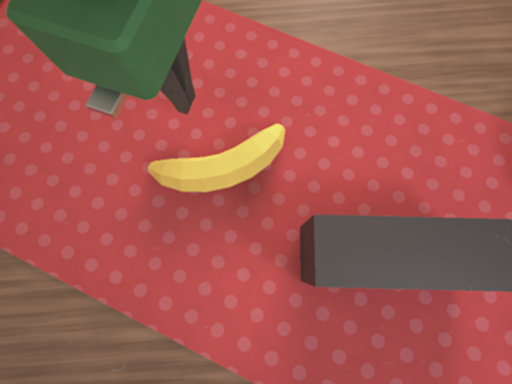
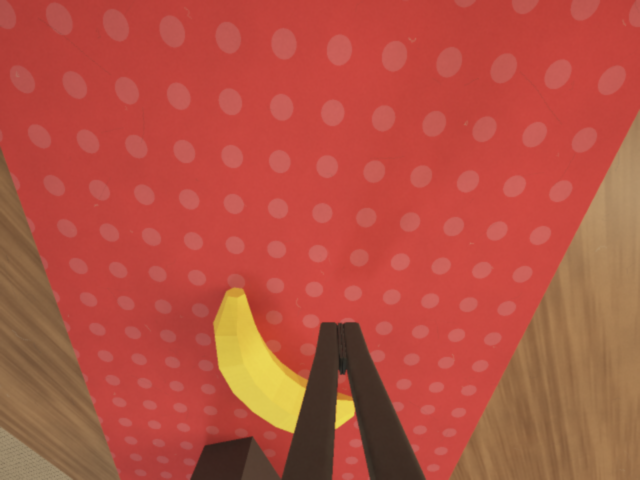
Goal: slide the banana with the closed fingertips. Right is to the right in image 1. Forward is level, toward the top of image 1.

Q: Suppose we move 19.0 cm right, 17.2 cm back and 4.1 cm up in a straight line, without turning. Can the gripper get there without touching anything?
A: No
